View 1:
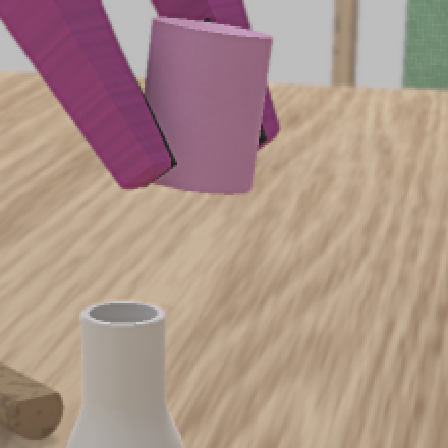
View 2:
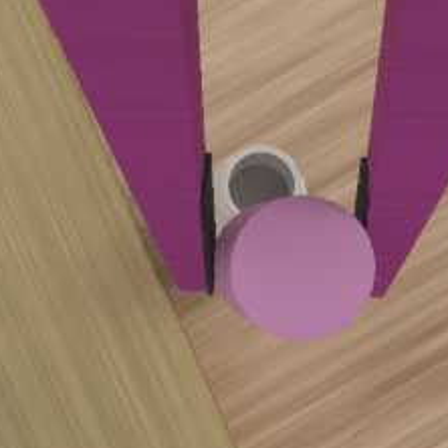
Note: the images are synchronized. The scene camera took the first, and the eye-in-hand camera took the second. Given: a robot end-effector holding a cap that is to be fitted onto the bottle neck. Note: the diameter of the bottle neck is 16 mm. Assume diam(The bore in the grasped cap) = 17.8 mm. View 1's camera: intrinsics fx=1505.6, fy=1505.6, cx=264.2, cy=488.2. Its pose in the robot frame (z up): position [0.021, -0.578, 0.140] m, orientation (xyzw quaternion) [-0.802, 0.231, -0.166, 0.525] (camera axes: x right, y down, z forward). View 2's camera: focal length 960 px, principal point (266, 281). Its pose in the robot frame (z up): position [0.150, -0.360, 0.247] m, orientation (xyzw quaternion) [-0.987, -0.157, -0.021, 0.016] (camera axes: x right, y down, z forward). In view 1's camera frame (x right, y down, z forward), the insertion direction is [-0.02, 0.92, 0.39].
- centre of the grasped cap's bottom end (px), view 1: (193, 182)
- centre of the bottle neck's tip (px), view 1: (123, 312)
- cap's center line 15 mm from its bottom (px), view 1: (204, 95)
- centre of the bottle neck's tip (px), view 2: (261, 185)
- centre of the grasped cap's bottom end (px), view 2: (273, 263)
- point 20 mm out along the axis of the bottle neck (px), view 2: (266, 171)
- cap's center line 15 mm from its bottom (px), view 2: (289, 266)
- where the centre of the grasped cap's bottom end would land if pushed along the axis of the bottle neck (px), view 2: (265, 269)
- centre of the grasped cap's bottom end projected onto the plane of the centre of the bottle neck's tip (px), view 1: (192, 329)
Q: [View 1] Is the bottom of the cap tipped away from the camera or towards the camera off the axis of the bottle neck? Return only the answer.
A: towards
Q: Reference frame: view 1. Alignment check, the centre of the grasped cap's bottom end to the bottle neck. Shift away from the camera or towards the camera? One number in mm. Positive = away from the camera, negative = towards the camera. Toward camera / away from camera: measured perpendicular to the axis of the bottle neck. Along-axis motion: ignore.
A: 11
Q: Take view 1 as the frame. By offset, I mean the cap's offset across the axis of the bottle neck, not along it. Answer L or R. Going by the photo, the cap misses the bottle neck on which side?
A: R
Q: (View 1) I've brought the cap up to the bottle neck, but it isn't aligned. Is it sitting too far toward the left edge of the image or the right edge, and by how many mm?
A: The right edge, 13 mm
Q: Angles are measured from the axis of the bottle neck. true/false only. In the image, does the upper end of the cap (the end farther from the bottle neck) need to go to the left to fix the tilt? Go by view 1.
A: true
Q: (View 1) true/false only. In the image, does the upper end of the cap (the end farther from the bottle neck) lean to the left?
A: false
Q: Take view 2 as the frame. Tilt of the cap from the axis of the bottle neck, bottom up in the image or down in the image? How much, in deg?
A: 3.9 degrees up
